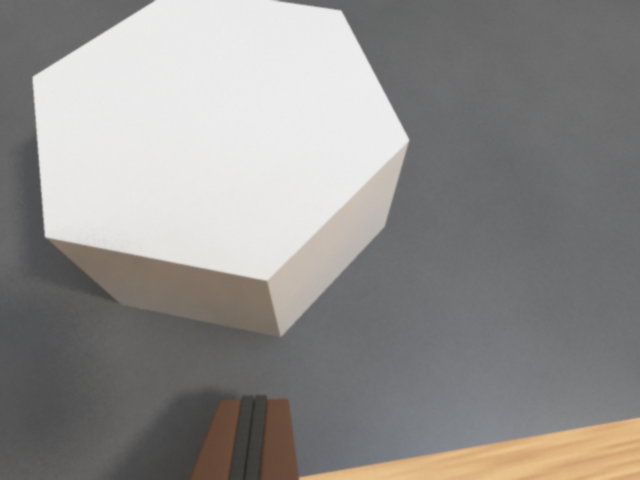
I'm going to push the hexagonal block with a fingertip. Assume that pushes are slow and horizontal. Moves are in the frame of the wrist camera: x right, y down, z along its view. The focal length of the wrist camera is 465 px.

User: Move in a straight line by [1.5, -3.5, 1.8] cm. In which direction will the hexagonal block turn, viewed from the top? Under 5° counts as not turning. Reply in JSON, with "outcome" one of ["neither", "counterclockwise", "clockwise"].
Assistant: {"outcome": "counterclockwise"}
